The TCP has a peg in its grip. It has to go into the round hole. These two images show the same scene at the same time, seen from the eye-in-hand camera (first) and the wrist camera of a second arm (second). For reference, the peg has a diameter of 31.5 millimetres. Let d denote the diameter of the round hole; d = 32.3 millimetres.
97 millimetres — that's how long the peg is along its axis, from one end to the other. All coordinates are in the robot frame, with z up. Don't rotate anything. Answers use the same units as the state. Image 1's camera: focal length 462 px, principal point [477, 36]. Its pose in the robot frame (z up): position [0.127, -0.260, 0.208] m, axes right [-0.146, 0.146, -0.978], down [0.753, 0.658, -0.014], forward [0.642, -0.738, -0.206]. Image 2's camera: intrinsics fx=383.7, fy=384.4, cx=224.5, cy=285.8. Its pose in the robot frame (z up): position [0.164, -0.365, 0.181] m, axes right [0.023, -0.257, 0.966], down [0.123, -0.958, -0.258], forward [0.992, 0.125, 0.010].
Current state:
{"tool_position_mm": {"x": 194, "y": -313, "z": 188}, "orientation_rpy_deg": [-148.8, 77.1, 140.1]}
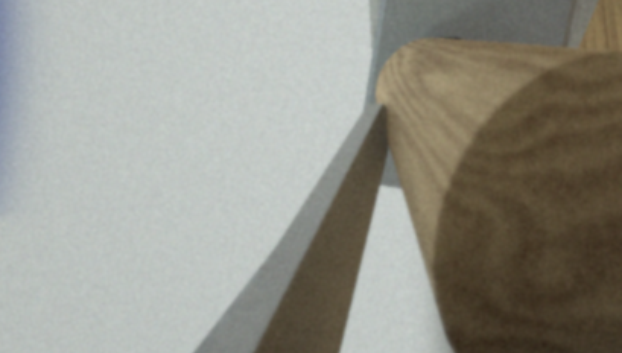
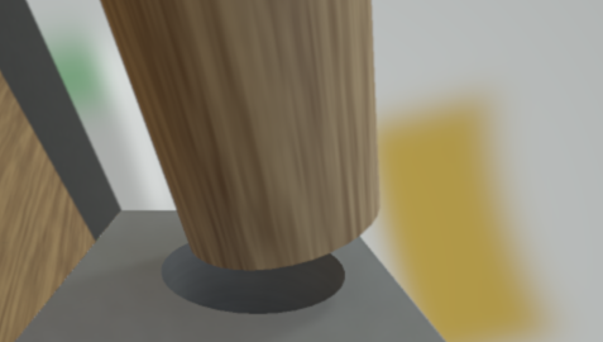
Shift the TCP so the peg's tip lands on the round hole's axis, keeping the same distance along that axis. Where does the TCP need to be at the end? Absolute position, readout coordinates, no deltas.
{"x": 194, "y": -312, "z": 184}
